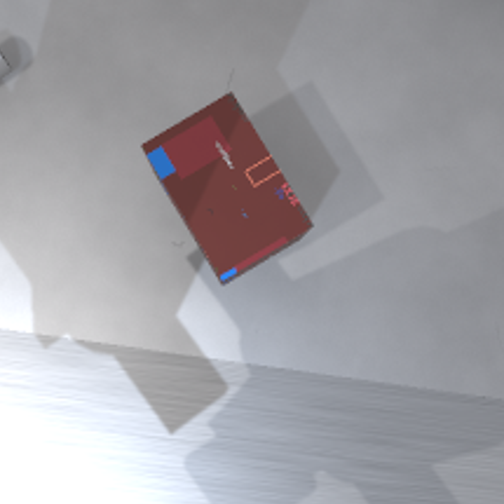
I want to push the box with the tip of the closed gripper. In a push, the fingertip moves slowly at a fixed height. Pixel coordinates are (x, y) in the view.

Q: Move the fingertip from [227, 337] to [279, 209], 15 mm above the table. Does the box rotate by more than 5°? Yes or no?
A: Yes
